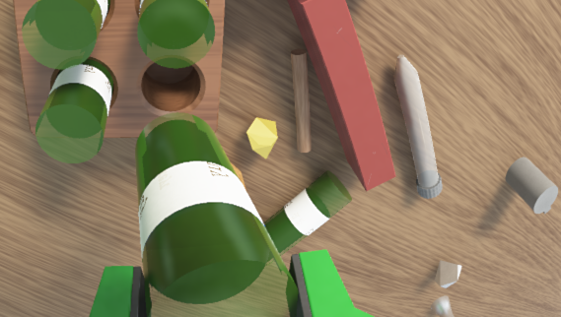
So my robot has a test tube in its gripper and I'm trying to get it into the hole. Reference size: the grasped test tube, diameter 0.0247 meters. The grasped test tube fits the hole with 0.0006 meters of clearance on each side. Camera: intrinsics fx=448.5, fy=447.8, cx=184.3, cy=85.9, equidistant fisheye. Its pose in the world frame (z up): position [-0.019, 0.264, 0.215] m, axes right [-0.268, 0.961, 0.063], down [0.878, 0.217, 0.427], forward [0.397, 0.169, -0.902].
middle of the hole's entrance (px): (171, 87)
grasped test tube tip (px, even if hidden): (176, 150)
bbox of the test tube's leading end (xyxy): [139, 115, 213, 184]
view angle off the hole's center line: 25.5°
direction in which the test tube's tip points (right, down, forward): [-0.13, -0.25, 0.96]
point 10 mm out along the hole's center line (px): (171, 97)
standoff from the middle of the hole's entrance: 62 mm
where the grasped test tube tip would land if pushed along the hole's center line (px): (169, 68)
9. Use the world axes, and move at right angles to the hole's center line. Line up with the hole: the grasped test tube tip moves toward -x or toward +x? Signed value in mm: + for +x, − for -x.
8
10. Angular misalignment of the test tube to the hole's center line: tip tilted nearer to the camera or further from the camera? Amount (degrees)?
further, 10.2°
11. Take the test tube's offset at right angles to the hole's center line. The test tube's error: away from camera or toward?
Toward the camera.
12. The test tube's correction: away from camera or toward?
Away from the camera.
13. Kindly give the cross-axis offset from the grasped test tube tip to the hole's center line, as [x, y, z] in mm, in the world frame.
[8.4, 2.8, 0.0]
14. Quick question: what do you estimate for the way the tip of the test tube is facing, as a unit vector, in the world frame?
[0.19, -0.01, -0.98]
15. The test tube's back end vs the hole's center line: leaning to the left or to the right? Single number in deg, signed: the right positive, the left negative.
4.4
